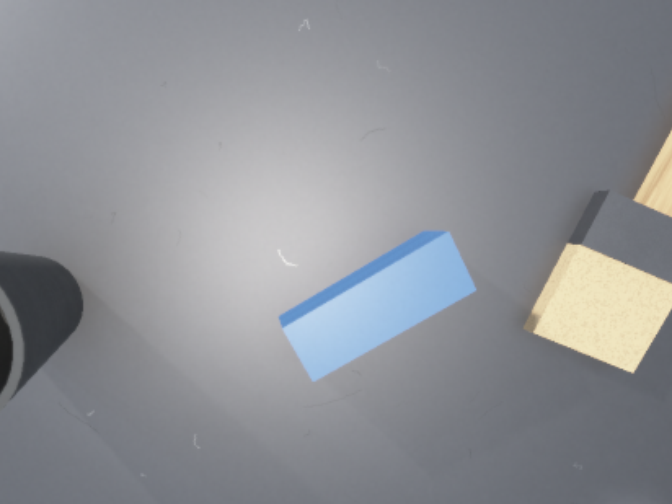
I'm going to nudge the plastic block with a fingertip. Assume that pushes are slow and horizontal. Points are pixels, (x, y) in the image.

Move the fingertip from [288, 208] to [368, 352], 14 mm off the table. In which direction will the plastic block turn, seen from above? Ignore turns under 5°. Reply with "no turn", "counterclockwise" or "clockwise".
counterclockwise
